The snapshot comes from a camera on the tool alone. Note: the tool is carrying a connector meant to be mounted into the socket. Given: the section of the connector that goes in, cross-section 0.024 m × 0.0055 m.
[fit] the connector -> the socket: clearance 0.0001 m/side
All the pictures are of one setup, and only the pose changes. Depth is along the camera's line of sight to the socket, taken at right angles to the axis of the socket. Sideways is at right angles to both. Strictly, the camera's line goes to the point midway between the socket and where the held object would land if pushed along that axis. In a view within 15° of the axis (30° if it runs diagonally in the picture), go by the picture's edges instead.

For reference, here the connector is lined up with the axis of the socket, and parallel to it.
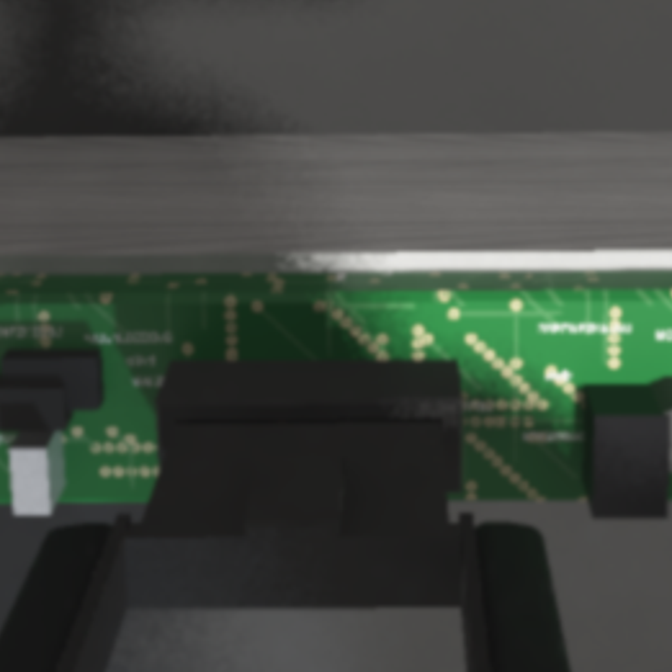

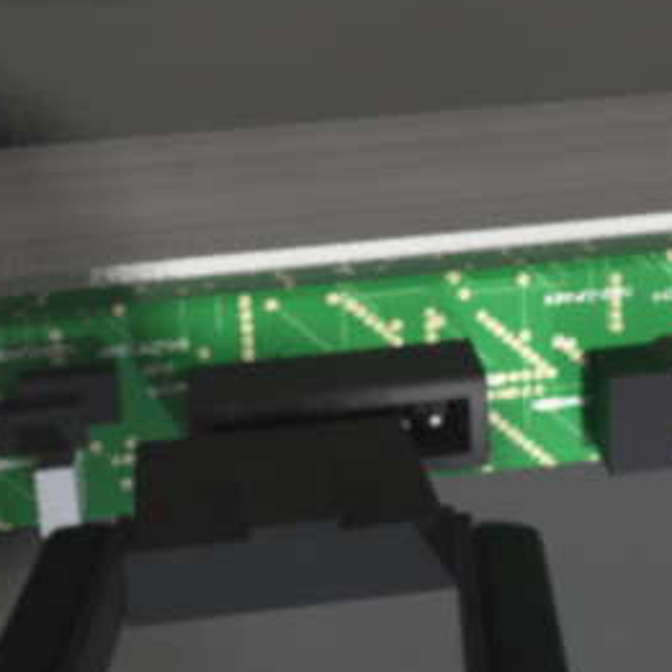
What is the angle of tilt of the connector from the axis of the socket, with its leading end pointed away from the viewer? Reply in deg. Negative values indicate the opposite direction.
2
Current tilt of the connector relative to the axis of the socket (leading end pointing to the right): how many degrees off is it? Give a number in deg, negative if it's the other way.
-3
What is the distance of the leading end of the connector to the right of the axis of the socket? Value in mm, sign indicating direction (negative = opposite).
-6.6
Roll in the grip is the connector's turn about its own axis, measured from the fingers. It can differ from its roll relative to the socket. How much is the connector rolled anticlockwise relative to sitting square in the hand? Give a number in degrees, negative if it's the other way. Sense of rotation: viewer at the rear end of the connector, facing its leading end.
0
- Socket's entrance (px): (342, 439)
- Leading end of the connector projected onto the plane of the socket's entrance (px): (270, 447)
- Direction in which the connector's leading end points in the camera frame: [-0.18, -0.15, 0.97]

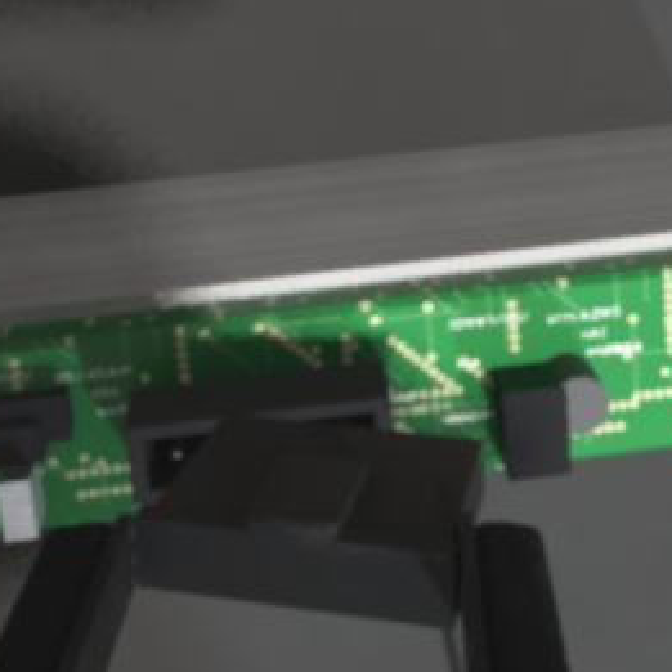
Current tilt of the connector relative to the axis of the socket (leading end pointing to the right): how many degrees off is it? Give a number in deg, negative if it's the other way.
19
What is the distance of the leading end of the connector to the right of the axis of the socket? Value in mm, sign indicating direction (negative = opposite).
8.7
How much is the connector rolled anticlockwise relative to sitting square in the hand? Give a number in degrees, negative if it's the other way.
0
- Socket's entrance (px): (262, 451)
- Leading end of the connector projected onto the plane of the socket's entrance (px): (339, 368)
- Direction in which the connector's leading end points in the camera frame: [0.23, -0.18, 0.96]

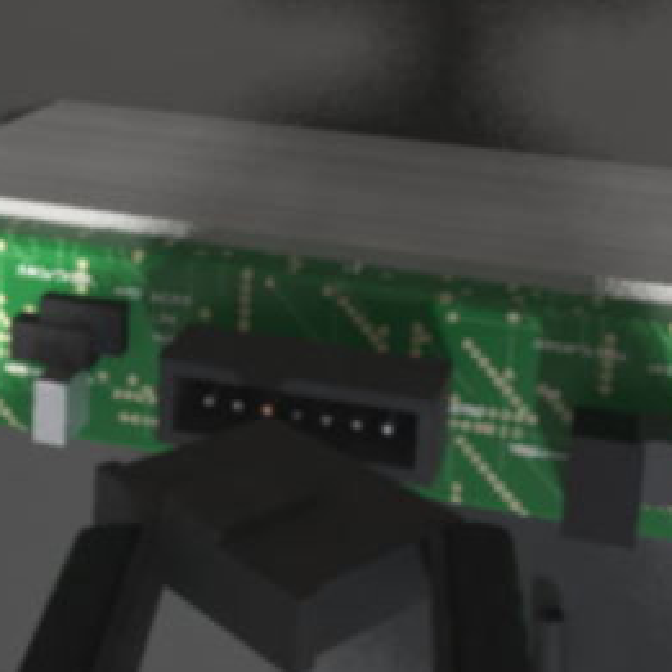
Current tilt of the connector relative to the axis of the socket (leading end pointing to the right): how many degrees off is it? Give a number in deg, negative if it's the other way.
30
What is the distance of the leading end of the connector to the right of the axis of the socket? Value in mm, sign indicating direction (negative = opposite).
8.6
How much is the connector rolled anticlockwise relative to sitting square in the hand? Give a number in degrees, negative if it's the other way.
-7
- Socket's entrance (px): (292, 421)
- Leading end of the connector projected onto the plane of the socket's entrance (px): (384, 442)
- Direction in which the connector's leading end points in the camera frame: [0.70, -0.05, 0.71]

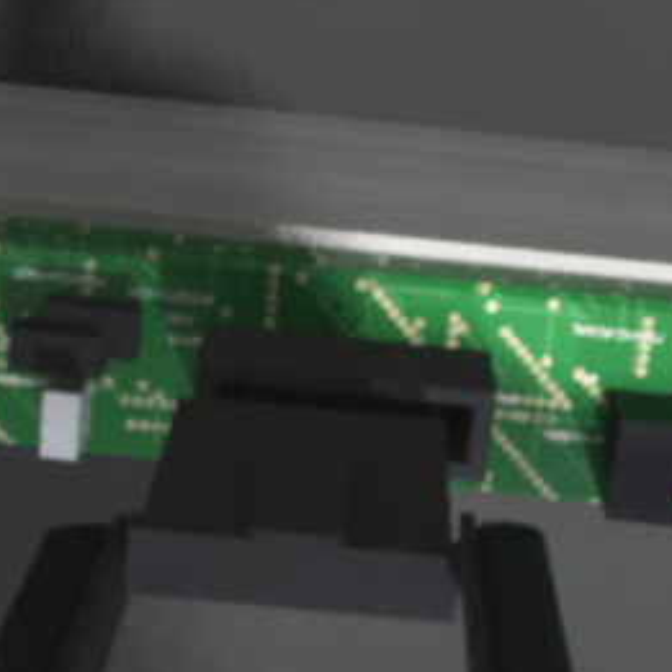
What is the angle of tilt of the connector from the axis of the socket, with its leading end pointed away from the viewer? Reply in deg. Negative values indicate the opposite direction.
-6
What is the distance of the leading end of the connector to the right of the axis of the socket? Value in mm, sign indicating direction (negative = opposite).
-2.8
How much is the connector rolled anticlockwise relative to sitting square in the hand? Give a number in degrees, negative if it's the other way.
-6
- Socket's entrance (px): (341, 422)
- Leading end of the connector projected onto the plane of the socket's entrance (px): (311, 418)
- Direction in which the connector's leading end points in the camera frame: [0.02, -0.29, 0.96]

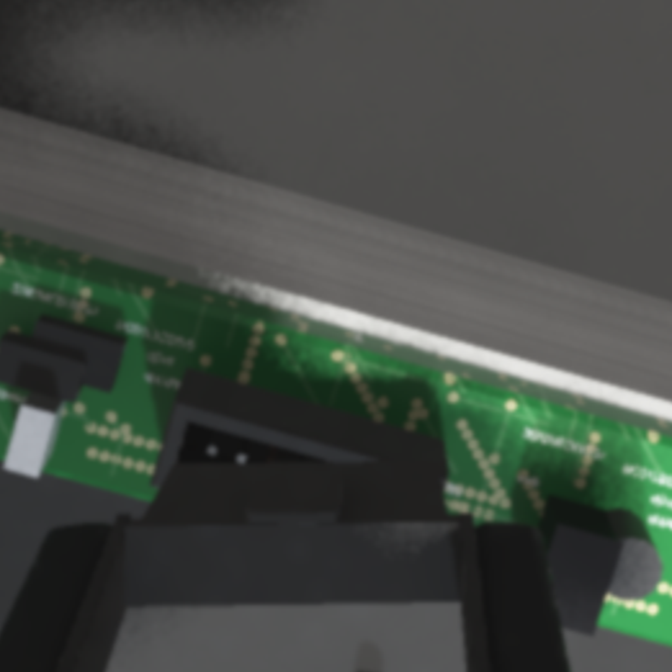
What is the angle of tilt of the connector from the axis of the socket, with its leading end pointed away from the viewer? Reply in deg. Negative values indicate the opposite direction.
9
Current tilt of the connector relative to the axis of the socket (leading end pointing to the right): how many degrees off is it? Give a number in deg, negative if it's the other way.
1
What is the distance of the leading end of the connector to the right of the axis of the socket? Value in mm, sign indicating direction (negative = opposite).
0.7
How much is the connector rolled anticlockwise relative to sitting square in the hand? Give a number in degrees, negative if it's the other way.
0
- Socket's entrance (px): (299, 481)
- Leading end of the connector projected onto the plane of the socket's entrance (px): (309, 454)
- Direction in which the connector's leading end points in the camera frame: [0.00, 0.06, 1.00]

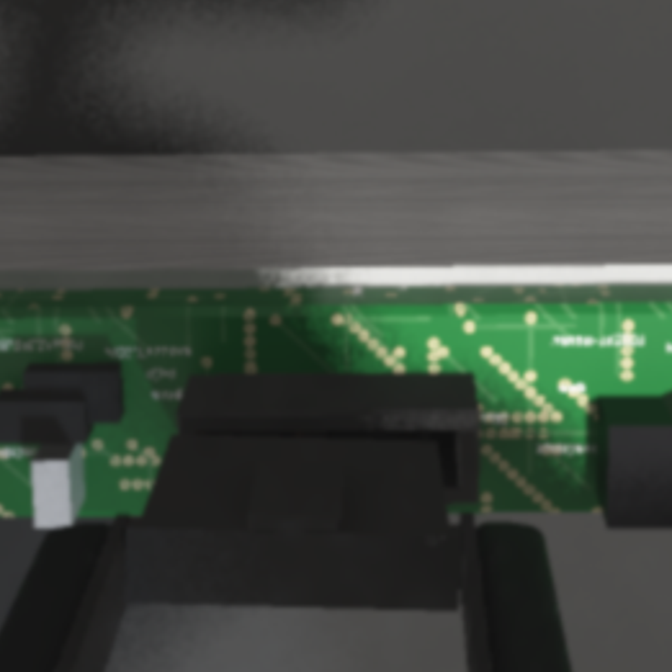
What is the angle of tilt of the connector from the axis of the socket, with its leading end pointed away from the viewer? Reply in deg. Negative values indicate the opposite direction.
4
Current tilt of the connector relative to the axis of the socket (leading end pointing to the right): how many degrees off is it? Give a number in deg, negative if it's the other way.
-1
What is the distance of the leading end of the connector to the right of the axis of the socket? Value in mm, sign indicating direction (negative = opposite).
-2.2
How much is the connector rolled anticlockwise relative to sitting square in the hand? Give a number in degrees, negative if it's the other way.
-3
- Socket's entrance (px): (328, 460)
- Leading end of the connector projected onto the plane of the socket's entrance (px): (304, 457)
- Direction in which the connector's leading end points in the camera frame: [-0.02, -0.09, 1.00]

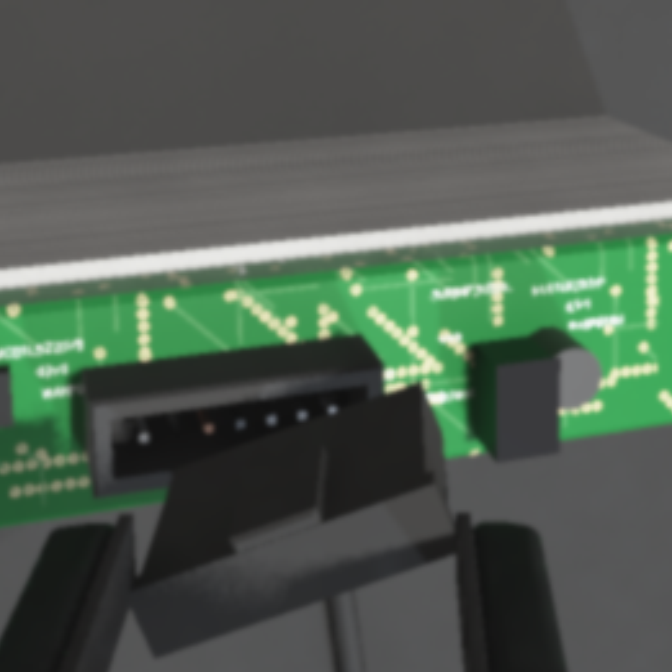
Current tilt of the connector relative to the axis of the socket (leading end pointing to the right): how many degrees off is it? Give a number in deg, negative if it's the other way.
17
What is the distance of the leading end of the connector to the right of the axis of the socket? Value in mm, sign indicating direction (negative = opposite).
4.5
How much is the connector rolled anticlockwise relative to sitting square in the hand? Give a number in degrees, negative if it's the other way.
21
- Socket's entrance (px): (243, 430)
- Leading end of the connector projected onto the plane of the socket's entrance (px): (295, 425)
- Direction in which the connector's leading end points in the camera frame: [0.01, -0.19, 0.98]
